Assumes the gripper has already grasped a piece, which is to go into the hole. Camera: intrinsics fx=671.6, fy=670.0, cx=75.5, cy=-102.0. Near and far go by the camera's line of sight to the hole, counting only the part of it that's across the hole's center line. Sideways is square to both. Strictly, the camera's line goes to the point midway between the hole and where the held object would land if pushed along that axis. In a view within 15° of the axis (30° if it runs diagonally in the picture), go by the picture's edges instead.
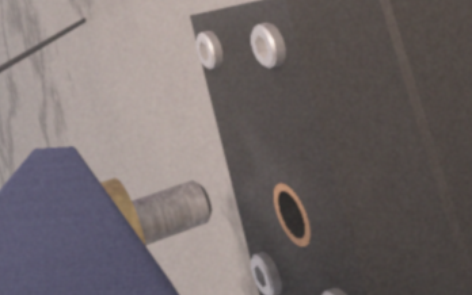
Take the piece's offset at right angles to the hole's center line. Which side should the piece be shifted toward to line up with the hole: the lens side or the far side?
the lens side

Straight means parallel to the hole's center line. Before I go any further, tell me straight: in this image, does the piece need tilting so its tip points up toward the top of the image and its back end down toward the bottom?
No

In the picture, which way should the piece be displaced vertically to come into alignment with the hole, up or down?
Down

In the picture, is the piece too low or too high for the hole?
It's too high in the picture.

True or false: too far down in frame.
False
